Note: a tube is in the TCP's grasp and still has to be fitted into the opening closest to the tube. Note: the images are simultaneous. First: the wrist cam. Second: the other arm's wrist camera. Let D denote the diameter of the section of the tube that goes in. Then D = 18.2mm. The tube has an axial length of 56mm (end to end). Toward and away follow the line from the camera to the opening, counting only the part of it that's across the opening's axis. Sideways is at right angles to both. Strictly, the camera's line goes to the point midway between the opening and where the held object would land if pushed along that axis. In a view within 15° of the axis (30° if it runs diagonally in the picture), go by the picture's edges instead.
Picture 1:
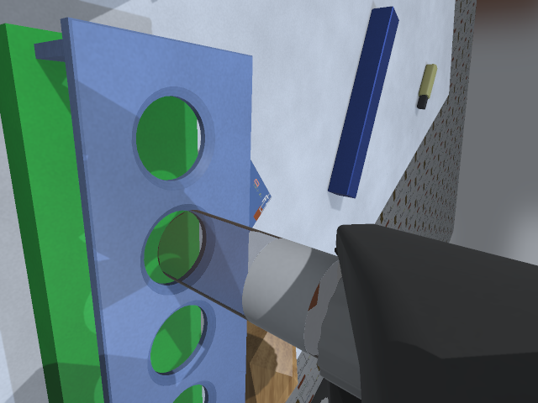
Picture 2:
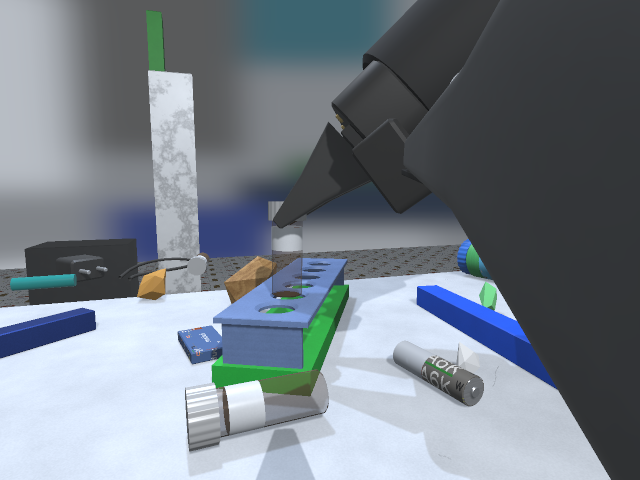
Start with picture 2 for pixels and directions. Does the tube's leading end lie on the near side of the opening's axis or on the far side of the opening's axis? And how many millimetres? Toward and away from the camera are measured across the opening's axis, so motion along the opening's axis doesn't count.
near side, 1.0 mm
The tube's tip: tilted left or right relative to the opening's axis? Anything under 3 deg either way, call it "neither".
neither
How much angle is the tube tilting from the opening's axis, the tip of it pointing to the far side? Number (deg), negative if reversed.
-0.6
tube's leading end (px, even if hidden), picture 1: [186, 243]
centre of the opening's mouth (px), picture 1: [182, 249]
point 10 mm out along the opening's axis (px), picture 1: [209, 261]
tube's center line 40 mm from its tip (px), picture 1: [325, 304]
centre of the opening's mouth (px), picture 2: [289, 294]
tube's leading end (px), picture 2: [286, 294]
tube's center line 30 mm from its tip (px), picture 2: [287, 245]
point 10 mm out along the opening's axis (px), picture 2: [289, 278]
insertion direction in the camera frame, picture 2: [0.01, 0.99, 0.11]
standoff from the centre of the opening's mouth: 0.3 mm
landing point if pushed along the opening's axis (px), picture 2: [286, 294]
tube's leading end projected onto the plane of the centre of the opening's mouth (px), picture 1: [185, 243]
